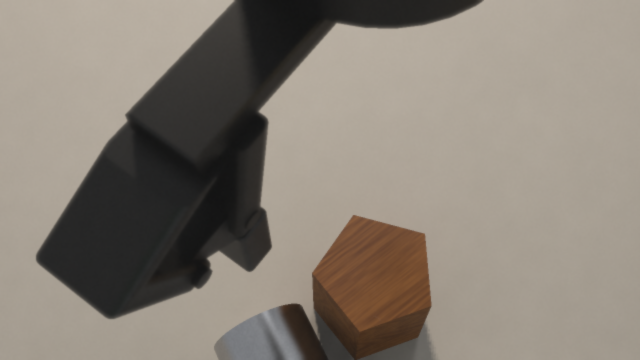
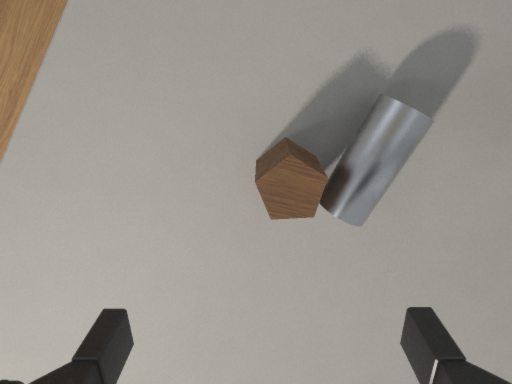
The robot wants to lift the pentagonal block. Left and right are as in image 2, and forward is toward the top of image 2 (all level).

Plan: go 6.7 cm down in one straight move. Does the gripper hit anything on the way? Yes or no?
No
